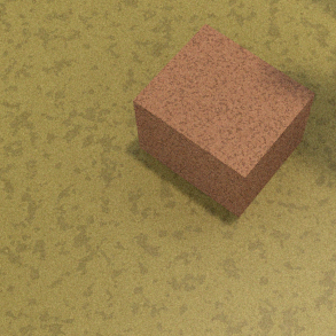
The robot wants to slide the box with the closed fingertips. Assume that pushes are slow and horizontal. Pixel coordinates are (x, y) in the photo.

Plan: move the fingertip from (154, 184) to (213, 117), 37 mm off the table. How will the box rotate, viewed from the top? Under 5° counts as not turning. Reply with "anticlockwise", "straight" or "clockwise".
straight
